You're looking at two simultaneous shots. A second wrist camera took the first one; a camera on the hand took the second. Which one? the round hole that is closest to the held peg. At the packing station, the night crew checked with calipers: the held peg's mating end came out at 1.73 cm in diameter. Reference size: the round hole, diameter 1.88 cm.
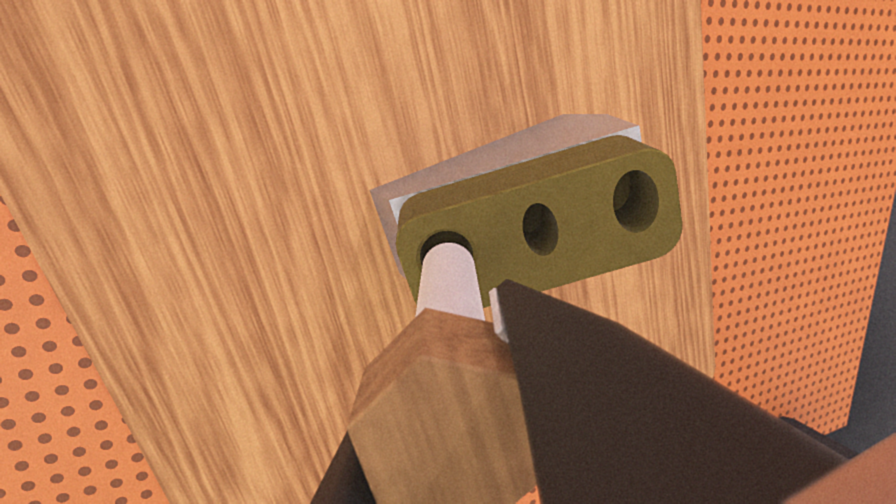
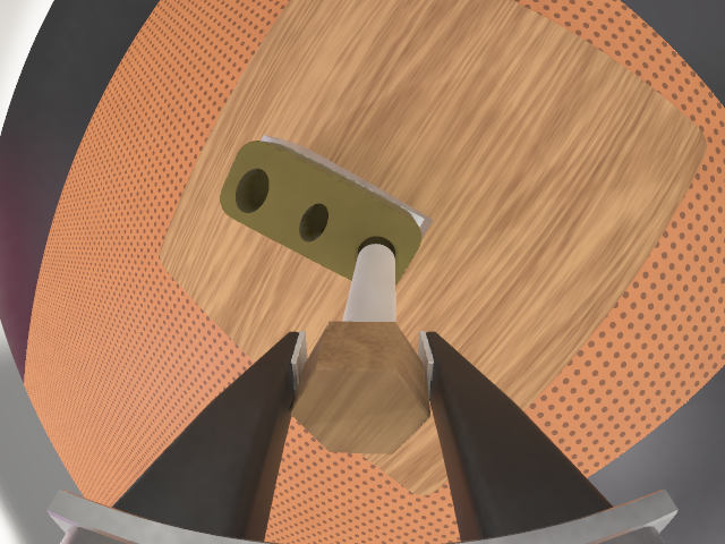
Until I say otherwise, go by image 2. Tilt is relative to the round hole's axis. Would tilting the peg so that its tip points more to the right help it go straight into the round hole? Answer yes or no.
no
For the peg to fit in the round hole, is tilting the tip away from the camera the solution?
Yes
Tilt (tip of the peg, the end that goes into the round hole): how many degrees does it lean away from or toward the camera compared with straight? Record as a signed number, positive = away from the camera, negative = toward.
-6°
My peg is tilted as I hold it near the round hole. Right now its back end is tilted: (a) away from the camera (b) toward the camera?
a
